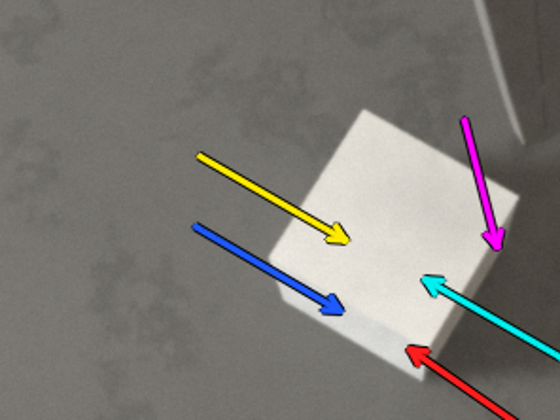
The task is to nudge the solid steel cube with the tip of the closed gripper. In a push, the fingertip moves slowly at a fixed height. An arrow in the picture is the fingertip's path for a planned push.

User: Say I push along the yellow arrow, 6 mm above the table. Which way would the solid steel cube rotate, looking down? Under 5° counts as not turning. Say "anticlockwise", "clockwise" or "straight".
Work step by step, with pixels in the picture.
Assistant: The push goes from (199, 156) to (345, 240).
In the picture, it goes mostly right.
The center of mass is at (394, 251). Projected to the push's height, it's at (394, 267).
The push's line passes through the center of mass.
Pushing right, through the center of mass, slides it with almost no turn.
Answer: straight
